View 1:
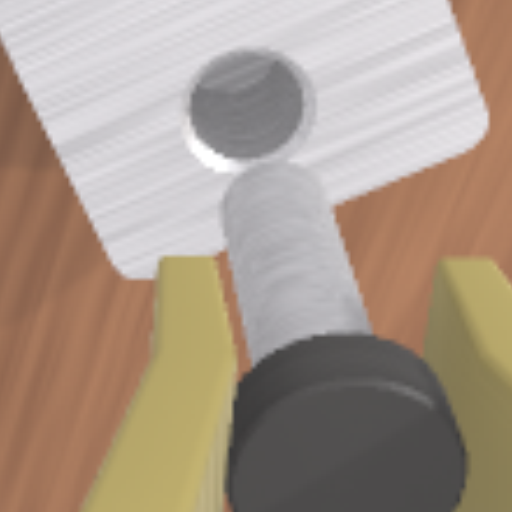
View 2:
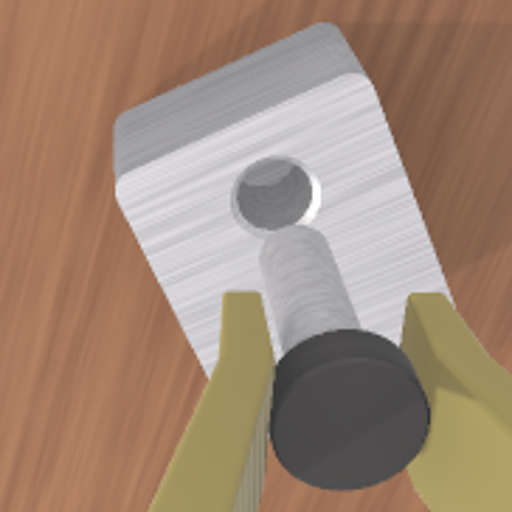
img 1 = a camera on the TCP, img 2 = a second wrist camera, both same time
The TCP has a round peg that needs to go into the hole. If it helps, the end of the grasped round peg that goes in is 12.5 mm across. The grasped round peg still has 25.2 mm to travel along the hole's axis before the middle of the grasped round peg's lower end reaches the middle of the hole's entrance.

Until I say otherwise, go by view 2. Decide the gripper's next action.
It's lined up and straight, so push it straight in.
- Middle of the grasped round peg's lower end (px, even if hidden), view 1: (272, 204)
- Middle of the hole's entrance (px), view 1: (247, 112)
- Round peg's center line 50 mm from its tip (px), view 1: (339, 450)
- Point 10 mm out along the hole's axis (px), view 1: (257, 145)
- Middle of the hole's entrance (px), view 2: (275, 198)
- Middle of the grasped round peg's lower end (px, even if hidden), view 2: (293, 254)
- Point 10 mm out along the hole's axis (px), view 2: (282, 220)
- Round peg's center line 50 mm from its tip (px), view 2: (344, 408)
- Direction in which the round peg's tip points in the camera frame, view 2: [-0.02, -0.51, 0.86]
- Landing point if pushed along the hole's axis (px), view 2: (275, 196)
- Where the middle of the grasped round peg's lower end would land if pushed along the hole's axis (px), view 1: (247, 115)
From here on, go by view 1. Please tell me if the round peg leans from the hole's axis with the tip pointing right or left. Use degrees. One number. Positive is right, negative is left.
0
